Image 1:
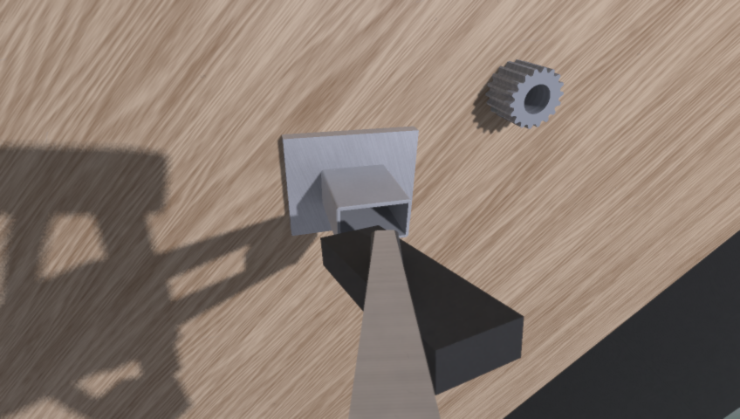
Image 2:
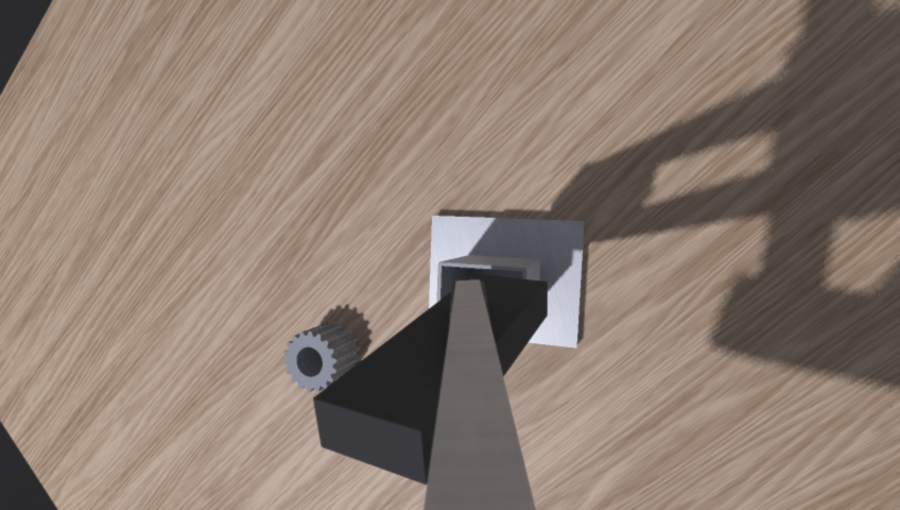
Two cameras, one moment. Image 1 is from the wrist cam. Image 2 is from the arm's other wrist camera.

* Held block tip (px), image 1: (351, 244)
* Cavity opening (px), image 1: (374, 223)
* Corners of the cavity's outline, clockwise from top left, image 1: (340, 210), (408, 202), (405, 234), (340, 243)
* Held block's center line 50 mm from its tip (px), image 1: (414, 298)
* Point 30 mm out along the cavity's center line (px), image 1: (396, 264)
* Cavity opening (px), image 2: (480, 291)
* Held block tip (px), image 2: (510, 293)
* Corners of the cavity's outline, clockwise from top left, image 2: (441, 265), (522, 271), (520, 318), (439, 310)
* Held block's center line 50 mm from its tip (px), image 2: (439, 365)
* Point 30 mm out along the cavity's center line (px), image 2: (456, 304)
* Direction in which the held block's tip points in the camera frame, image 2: [0.46, -0.29, 0.84]
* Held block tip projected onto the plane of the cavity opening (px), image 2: (515, 289)
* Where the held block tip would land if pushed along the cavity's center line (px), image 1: (345, 230)

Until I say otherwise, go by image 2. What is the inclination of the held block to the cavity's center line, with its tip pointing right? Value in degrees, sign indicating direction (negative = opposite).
10.2

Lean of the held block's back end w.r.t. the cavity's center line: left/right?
Left

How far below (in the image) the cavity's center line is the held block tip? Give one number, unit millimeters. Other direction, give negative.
-1

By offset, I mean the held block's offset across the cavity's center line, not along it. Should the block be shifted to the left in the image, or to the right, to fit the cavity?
It should be shifted to the left.

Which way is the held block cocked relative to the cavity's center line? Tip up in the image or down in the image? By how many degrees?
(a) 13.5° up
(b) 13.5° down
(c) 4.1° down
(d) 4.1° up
a

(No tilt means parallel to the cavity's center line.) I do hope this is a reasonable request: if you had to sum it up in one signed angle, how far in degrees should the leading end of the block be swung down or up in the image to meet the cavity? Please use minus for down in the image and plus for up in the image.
-13.5°

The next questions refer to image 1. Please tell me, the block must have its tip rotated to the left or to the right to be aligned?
To the right.

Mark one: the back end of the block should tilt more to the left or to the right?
left
